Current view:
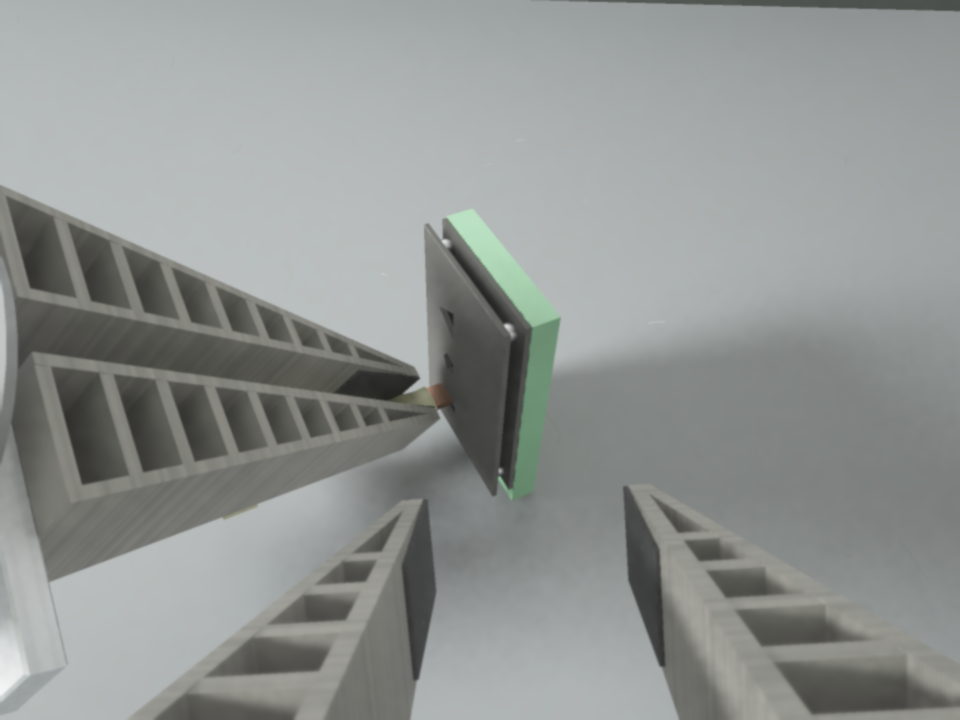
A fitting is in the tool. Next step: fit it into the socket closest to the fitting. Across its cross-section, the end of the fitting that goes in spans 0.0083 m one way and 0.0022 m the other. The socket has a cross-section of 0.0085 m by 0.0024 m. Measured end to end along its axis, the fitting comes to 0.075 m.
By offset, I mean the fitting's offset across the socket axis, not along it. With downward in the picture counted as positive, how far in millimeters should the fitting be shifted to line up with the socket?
+2.6 mm
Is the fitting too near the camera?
Yes
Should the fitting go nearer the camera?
No
